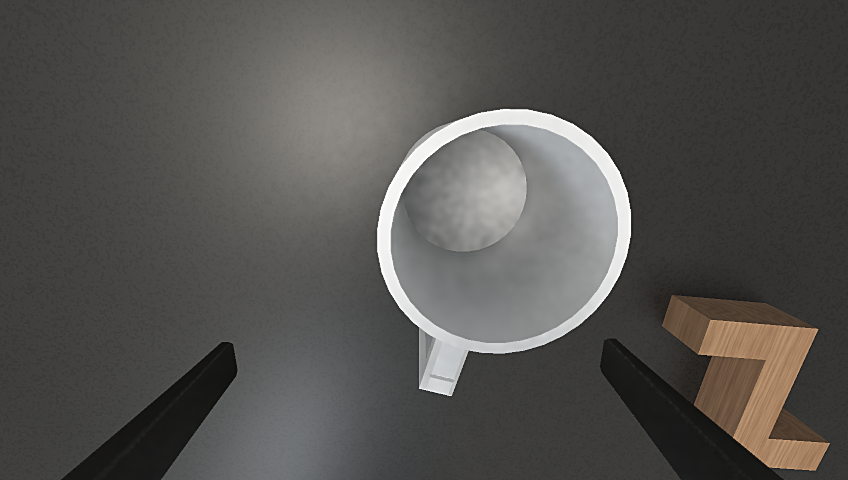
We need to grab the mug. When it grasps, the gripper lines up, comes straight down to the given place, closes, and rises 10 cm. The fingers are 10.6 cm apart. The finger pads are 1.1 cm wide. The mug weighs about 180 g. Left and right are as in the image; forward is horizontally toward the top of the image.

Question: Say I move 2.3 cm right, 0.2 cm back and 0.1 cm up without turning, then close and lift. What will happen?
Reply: The fingers miss it, and close on air.

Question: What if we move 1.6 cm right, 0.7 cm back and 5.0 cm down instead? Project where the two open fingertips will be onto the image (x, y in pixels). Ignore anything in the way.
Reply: (332, 301) and (579, 299)

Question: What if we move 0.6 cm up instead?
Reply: (225, 370) and (612, 365)

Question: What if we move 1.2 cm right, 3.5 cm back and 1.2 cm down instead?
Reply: (300, 422) and (604, 418)

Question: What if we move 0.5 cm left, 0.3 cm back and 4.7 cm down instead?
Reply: (279, 296) and (534, 294)

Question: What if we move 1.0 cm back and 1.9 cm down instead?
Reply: (266, 348) and (571, 345)

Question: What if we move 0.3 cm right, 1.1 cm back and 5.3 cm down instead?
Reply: (305, 306) and (546, 304)

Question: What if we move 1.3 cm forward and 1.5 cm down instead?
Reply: (252, 292) and (584, 289)

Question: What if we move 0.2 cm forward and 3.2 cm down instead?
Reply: (276, 300) and (560, 297)
